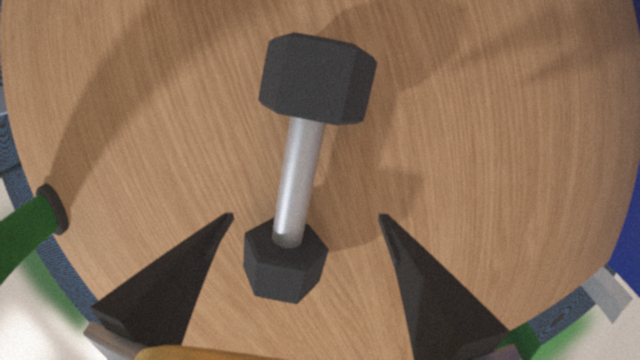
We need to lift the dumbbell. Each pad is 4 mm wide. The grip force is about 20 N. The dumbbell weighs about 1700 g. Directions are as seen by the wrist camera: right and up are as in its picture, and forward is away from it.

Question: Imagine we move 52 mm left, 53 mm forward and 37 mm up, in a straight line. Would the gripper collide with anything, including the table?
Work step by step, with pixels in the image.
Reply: Path of the gripper's tip: (304, 217) to (236, 153)
Height above the table: 90 mm to 28 mm
After 64 mm, a finger hits the dumbbell at (301, 161).
Answer: Yes.
